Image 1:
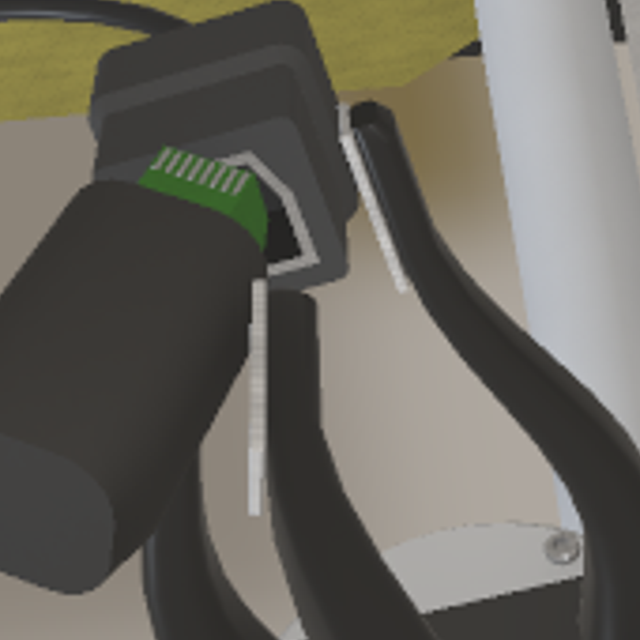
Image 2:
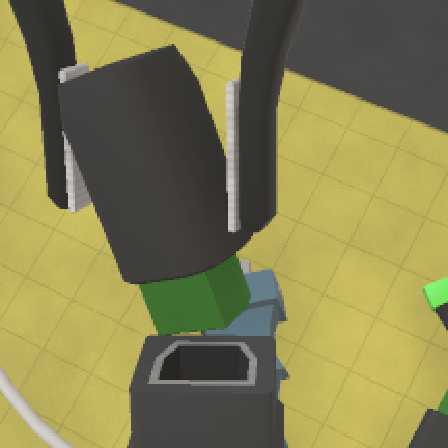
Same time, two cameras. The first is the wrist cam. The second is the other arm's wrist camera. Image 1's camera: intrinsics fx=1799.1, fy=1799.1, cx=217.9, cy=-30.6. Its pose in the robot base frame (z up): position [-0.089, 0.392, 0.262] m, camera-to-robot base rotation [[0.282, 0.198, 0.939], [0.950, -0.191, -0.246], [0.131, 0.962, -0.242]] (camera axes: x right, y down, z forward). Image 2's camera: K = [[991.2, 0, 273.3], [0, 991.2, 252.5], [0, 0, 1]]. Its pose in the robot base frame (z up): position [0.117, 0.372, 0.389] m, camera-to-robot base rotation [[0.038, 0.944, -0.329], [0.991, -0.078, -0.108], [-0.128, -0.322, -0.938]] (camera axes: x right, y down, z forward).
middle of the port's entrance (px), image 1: (221, 225)
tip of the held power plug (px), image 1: (203, 207)
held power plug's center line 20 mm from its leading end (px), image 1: (120, 337)
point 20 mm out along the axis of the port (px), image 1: (215, 350)
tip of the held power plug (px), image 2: (210, 315)
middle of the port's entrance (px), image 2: (205, 362)
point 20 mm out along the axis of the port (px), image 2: (203, 239)
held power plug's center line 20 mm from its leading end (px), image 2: (166, 197)
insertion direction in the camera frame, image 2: [0.00, 0.94, 0.35]
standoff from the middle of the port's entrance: 5 mm
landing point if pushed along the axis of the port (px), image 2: (211, 346)
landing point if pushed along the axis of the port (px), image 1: (205, 177)

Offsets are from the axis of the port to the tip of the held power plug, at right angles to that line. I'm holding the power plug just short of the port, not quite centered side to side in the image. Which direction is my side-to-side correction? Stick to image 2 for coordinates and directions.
Leftward.

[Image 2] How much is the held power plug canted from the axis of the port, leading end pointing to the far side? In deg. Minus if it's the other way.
-5

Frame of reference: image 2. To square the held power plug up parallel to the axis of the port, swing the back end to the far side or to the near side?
near side

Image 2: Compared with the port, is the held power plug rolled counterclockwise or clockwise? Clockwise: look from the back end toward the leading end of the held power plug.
clockwise

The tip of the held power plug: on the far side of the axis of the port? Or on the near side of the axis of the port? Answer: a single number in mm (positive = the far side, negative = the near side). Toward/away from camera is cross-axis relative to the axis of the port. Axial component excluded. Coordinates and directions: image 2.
6

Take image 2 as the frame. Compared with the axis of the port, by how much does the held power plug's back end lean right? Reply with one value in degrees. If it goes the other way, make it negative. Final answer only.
-18

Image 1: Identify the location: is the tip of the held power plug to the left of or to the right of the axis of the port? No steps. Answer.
left

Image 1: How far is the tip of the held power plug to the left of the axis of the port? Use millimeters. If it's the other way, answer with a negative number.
2

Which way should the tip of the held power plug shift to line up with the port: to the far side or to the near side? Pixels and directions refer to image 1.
far side

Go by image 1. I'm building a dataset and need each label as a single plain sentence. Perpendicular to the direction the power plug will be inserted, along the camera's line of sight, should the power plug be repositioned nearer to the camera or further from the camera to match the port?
It should be repositioned further from the camera.
